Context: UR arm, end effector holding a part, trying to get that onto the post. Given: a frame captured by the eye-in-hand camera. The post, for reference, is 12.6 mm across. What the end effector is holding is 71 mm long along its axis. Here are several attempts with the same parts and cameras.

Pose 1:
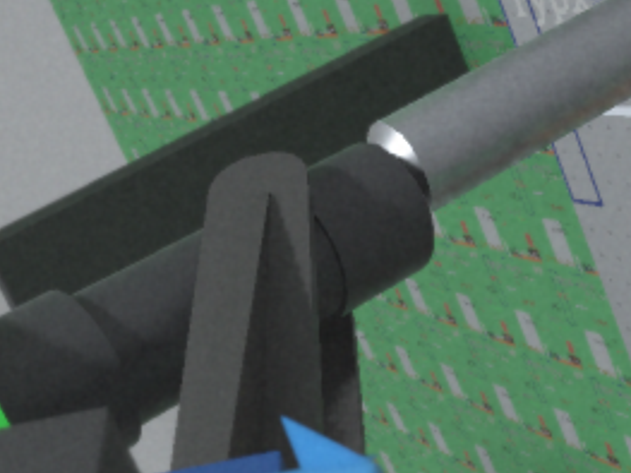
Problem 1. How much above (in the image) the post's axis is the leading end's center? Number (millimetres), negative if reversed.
-3

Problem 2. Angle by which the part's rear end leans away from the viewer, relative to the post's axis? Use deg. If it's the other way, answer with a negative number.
-10

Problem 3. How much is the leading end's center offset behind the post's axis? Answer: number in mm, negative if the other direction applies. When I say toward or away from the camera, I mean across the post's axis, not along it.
1
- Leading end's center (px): (387, 207)
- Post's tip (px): (387, 177)
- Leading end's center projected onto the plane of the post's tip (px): (398, 201)
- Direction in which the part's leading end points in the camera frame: [0.74, -0.42, 0.52]
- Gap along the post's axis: 2 mm

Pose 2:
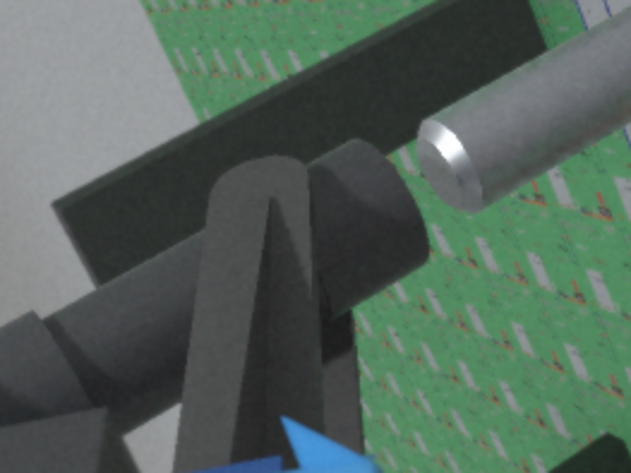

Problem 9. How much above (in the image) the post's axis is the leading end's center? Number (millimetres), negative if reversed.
0

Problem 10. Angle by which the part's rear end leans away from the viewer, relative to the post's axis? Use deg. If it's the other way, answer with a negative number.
0

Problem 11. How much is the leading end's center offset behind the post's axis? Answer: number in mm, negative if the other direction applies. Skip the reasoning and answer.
0
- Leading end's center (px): (389, 202)
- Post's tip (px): (438, 173)
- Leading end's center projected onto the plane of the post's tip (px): (438, 173)
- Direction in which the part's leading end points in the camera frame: [0.82, -0.48, 0.30]
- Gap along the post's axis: 7 mm

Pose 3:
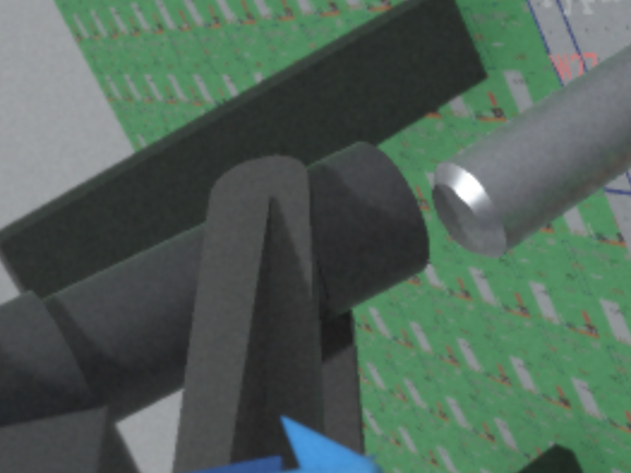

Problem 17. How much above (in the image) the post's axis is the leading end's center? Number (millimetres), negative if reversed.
5

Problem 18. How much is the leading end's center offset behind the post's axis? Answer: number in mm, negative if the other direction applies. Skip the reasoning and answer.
6
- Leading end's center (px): (390, 207)
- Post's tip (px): (457, 218)
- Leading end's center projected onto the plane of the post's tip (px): (415, 191)
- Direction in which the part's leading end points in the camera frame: [0.83, -0.42, 0.35]
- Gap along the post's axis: 4 mm

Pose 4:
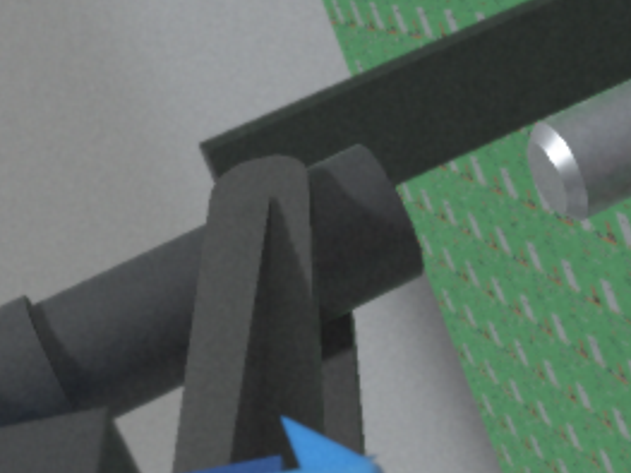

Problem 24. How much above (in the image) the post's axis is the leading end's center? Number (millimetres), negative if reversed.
4

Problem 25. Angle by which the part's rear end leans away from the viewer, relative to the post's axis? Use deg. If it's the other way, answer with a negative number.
1

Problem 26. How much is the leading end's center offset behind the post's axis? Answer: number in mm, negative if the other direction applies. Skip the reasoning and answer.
1
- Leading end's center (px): (390, 209)
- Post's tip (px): (546, 178)
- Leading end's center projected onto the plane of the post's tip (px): (528, 146)
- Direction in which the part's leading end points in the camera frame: [0.89, -0.43, 0.18]
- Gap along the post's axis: 18 mm

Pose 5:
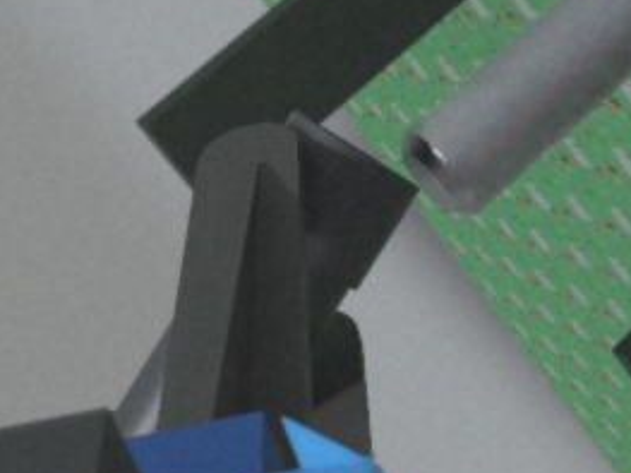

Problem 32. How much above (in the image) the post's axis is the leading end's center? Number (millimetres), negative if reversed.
8

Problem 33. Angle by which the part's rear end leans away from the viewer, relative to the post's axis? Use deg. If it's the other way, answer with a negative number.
12
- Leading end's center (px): (357, 148)
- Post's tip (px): (429, 183)
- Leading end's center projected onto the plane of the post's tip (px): (382, 127)
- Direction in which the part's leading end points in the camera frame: [0.53, -0.85, -0.04]
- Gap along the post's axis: 4 mm

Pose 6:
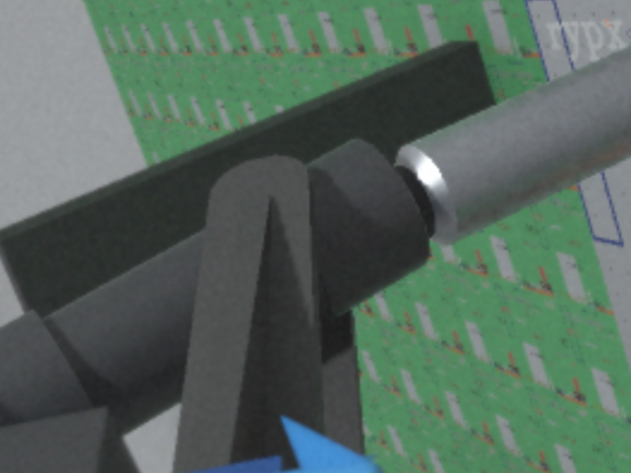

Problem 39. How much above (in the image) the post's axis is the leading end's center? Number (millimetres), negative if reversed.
1

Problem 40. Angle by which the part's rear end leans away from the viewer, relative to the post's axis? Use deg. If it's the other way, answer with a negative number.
3

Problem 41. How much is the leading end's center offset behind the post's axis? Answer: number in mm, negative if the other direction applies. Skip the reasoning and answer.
2
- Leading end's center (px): (389, 202)
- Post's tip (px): (413, 201)
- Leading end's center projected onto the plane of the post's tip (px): (403, 195)
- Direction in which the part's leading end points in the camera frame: [0.82, -0.48, 0.30]
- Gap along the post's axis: 2 mm

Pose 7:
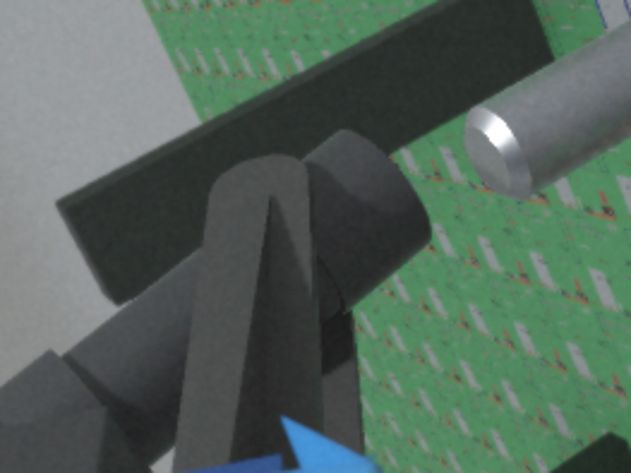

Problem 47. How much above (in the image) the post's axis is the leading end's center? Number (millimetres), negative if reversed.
3

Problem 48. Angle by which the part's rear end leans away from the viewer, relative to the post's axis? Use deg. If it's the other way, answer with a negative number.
-1

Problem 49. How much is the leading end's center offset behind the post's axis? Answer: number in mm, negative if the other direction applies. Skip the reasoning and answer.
1
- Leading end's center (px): (383, 187)
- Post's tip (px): (486, 161)
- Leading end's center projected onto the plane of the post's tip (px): (470, 138)
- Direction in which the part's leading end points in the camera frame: [0.74, -0.60, 0.30]
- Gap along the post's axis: 12 mm

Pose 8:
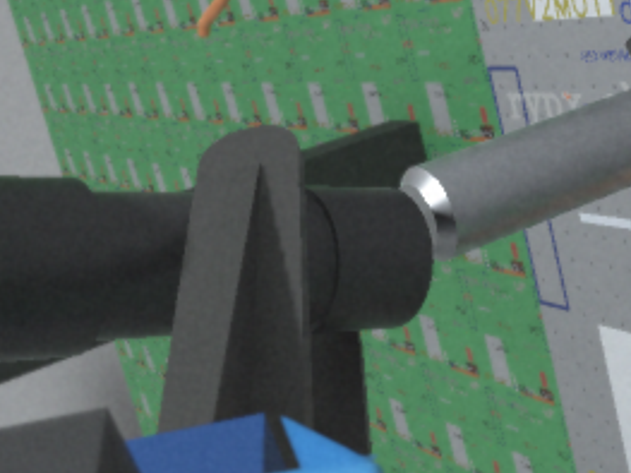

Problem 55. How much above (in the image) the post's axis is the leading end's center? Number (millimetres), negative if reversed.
-3

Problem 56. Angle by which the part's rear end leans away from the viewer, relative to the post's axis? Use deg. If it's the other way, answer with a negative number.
-14

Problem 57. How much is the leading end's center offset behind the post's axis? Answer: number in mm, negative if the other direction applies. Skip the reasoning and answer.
-5
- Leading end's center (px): (390, 258)
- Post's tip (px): (416, 218)
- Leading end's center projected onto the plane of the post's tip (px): (444, 236)
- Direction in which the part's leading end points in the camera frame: [0.79, -0.01, 0.61]
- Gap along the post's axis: 8 mm
